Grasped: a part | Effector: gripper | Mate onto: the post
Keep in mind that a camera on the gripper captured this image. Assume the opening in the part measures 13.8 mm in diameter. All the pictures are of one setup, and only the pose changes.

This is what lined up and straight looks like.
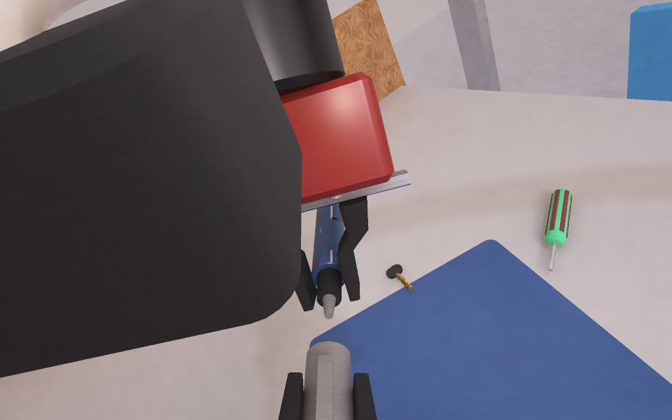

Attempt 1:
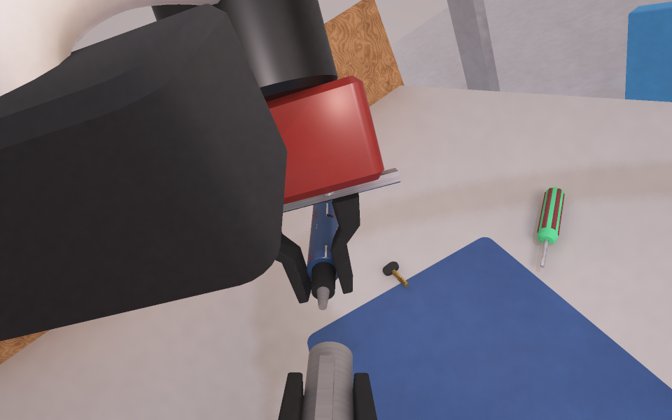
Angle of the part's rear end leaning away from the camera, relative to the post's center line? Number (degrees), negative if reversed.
-1
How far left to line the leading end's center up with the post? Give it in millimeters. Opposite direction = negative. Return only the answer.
3.9
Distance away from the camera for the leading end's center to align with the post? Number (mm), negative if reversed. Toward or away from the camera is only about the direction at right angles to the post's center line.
2.3
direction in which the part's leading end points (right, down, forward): [0.04, -0.47, 0.88]

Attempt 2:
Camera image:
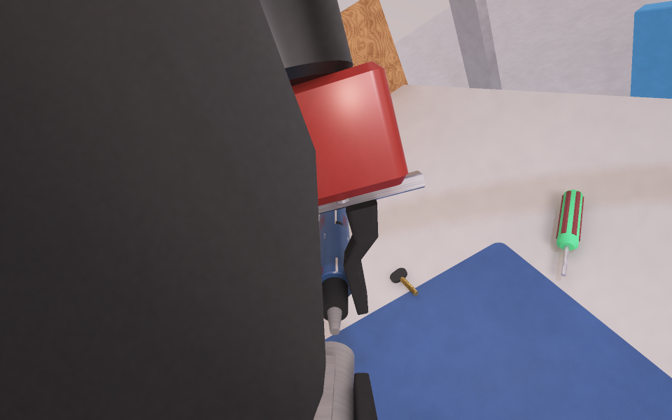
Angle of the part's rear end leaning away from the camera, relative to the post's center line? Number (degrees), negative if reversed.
0
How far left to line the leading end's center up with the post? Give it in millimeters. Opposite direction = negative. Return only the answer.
-0.9
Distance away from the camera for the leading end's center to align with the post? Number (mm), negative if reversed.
-4.5
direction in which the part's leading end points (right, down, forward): [0.07, -0.48, 0.87]

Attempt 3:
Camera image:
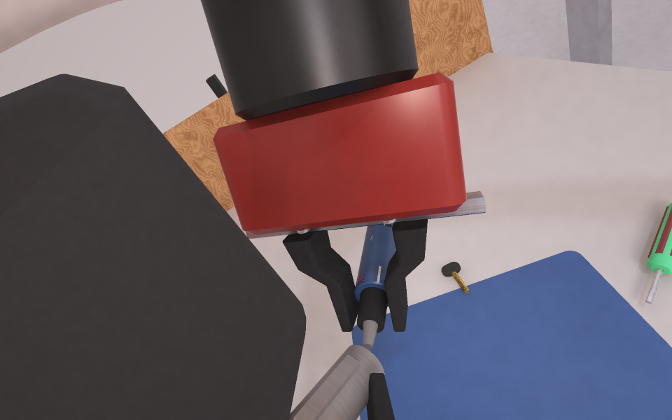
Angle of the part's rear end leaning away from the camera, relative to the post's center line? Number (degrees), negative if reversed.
-6
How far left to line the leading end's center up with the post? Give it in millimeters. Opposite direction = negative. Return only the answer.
0.0
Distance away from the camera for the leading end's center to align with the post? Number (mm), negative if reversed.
-0.2
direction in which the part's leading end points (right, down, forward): [0.61, -0.36, 0.70]

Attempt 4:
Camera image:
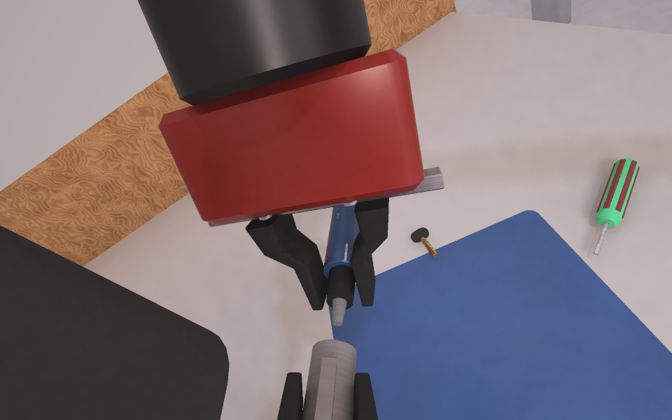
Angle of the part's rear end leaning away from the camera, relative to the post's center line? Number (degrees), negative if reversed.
0
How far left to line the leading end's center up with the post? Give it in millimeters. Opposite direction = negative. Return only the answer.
-0.1
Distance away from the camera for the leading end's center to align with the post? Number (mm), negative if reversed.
0.0
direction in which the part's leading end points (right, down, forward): [0.10, -0.65, 0.75]

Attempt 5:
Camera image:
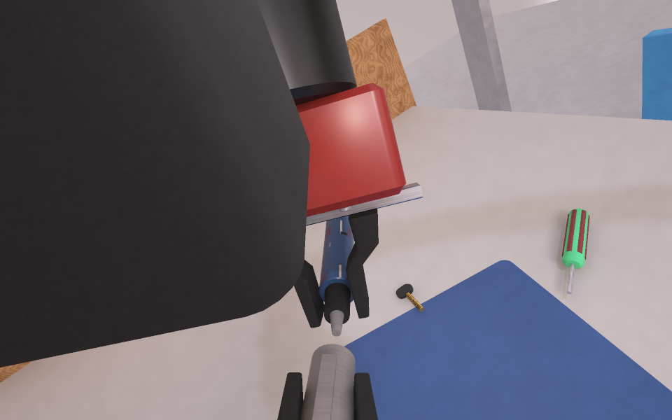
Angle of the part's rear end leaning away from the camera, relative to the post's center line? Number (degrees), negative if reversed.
-5
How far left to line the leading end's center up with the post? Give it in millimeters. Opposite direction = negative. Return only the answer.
-0.8
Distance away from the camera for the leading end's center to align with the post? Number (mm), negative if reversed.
-1.3
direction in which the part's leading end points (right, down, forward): [0.09, -0.34, 0.94]

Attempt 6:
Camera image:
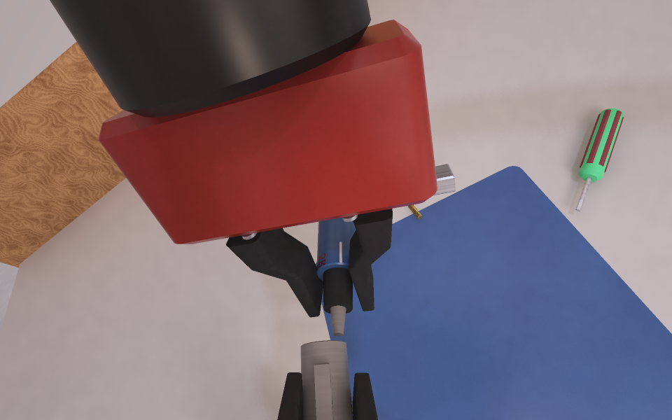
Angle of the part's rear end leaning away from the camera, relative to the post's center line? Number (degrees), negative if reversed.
9
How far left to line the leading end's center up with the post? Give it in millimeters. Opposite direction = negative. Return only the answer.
-5.7
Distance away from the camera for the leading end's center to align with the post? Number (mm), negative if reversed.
0.1
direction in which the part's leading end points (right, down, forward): [-0.08, -0.85, 0.52]

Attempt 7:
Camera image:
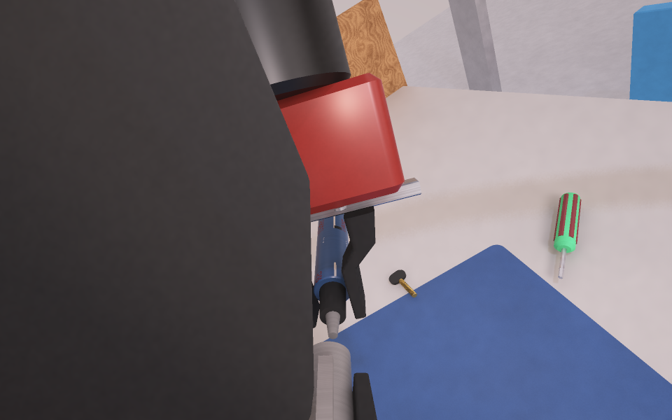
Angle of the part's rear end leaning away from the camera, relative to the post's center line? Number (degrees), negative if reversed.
0
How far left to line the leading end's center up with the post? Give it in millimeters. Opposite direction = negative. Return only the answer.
-1.8
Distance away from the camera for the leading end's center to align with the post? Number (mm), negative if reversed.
-0.8
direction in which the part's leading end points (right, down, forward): [0.00, -0.48, 0.88]
